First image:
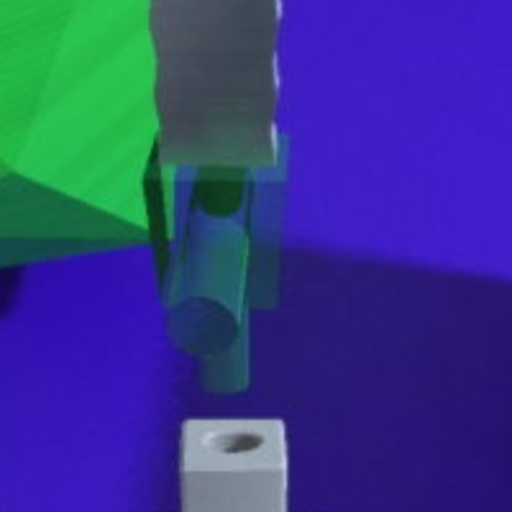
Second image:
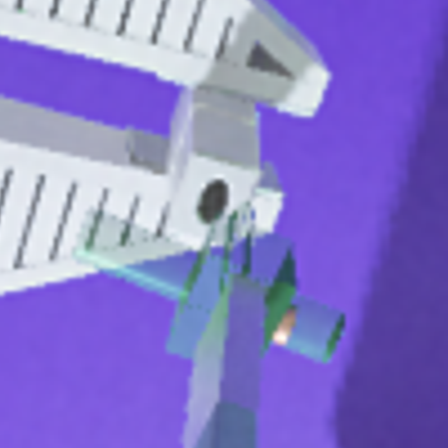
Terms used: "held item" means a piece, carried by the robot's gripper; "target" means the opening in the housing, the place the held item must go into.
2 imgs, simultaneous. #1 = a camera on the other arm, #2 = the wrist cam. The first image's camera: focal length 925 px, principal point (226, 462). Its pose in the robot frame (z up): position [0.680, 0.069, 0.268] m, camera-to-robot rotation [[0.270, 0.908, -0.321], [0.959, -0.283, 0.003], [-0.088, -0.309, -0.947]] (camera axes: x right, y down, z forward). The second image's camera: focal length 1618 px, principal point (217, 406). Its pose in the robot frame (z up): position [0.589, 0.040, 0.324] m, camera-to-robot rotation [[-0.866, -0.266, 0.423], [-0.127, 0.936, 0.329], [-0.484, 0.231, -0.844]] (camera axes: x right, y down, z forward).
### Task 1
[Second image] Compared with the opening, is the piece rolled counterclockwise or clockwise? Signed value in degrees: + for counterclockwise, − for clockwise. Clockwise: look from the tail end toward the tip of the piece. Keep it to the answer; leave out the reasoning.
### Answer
-5

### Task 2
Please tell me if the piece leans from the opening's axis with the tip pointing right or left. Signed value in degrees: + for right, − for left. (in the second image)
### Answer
+4

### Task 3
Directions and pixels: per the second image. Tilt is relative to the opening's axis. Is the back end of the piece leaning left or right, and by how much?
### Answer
Left, 4°

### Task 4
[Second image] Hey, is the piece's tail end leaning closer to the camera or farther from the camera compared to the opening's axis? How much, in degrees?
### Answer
Closer, 1°

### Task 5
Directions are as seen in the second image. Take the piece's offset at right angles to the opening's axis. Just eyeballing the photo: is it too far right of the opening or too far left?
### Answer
It's too far right.

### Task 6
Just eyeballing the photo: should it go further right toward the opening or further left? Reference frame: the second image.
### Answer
It should go further left.

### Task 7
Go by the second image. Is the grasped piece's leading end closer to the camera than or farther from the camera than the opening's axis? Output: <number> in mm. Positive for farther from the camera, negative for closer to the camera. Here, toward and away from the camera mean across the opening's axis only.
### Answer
+0.1

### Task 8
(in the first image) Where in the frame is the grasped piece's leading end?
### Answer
(223, 385)

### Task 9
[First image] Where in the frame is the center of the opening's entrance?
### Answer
(232, 440)

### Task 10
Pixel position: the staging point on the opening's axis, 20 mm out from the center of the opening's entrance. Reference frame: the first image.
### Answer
(229, 199)

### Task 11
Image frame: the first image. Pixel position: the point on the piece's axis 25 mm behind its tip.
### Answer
(216, 57)

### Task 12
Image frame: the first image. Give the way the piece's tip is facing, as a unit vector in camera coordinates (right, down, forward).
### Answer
[0.01, 0.73, 0.68]

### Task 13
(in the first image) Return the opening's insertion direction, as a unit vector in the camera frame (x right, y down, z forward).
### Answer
[0.01, 0.78, 0.63]

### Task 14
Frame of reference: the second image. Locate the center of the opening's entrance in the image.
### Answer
(213, 202)

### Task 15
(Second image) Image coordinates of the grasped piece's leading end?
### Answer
(240, 220)

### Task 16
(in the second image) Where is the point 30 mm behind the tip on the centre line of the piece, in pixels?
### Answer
(223, 391)

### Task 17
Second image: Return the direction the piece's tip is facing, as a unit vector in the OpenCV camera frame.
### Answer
[0.05, -0.50, 0.86]

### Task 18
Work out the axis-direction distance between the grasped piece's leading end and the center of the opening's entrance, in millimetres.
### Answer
3.9 mm

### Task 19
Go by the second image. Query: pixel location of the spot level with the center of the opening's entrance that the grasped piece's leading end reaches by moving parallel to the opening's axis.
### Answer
(239, 202)

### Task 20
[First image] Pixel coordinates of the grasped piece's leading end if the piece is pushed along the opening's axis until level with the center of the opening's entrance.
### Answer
(224, 424)

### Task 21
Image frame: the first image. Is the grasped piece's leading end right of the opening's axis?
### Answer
No

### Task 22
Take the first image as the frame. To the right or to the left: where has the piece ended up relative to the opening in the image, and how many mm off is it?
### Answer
To the left, 0.7 mm
